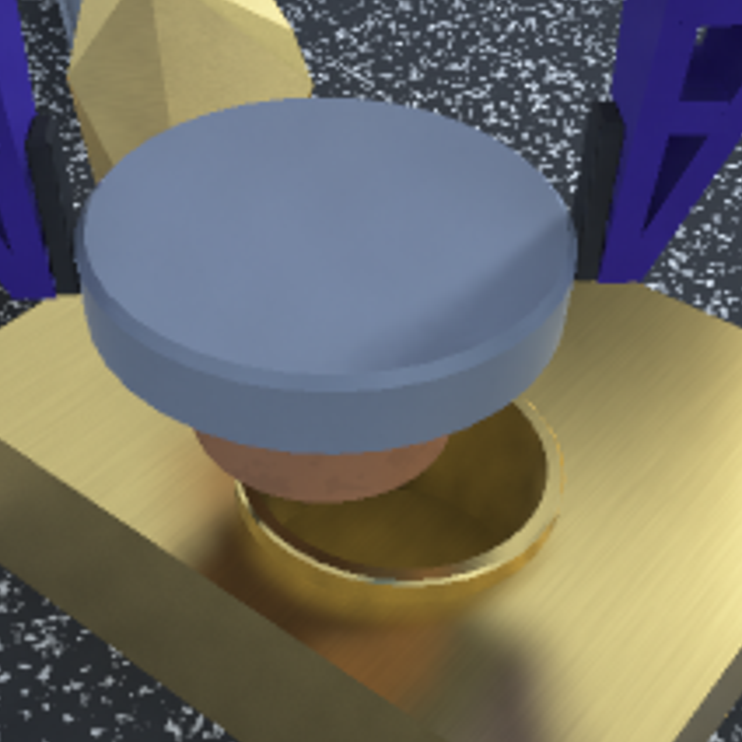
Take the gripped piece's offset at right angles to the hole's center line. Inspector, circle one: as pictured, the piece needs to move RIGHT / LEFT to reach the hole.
Right

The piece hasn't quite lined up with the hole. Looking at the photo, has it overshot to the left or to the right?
It has overshot to the left.

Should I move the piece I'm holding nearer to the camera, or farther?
I should move it farther.
